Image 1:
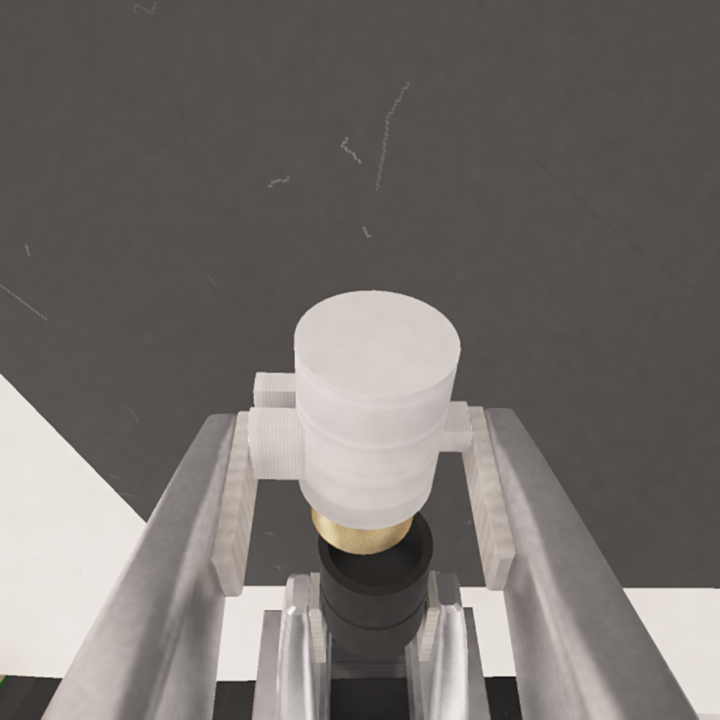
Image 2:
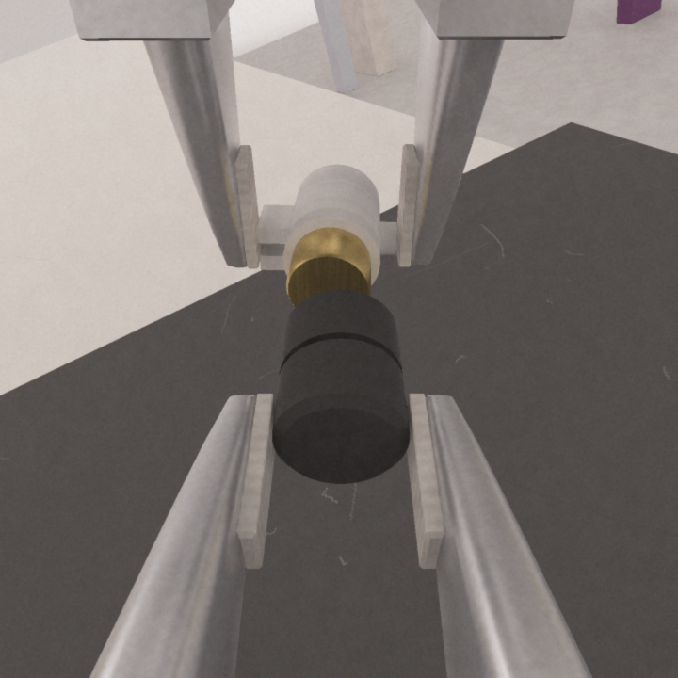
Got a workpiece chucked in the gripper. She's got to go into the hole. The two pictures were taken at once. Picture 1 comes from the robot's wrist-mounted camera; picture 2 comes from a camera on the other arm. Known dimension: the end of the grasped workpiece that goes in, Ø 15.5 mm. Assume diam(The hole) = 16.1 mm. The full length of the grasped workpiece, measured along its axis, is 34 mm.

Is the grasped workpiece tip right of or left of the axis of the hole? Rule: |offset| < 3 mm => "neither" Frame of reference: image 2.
neither
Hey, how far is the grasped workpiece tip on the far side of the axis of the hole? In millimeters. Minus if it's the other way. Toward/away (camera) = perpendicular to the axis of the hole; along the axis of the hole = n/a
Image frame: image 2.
-1.4
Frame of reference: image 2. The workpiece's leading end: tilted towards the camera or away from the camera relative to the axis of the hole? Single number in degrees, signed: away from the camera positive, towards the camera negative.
0
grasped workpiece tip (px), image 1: (361, 510)
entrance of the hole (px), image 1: (375, 540)
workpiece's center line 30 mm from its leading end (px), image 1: (375, 363)
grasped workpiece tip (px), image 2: (328, 291)
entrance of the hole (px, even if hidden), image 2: (341, 335)
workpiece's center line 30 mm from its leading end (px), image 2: (337, 212)
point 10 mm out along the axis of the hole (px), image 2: (341, 300)
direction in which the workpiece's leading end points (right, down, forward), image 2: [-0.05, 0.65, -0.76]
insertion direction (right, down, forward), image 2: [0.00, 0.65, -0.76]
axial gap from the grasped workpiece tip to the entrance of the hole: 10.8 mm
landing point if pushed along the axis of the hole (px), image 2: (327, 329)
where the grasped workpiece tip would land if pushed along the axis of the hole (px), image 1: (361, 549)
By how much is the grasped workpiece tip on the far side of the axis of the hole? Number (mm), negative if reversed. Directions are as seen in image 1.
-1.6
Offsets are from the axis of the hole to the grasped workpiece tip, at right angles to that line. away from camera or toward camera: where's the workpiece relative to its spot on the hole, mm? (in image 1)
toward camera, 1.6 mm
